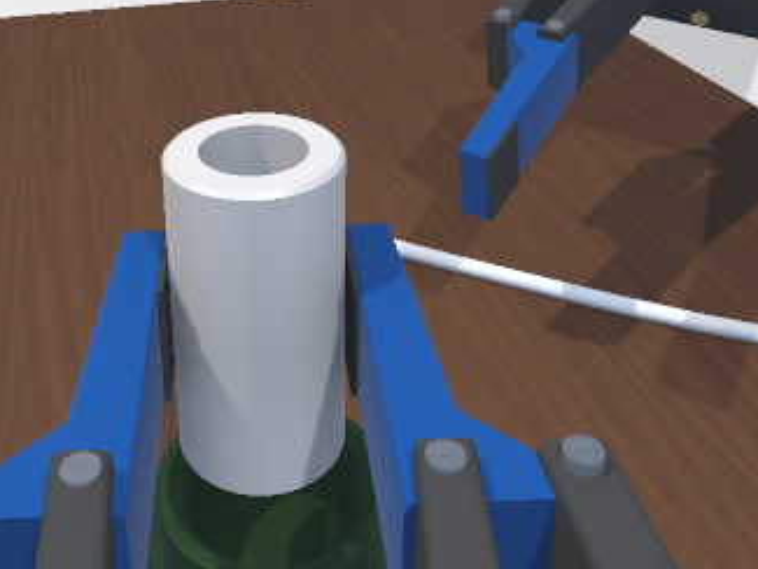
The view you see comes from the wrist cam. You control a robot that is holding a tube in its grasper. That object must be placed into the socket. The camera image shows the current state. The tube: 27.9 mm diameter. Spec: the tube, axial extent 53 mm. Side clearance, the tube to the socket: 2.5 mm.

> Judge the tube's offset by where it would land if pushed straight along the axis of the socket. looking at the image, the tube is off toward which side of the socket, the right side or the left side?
the left side
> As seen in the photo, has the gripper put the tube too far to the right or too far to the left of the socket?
It has put it too far to the left.
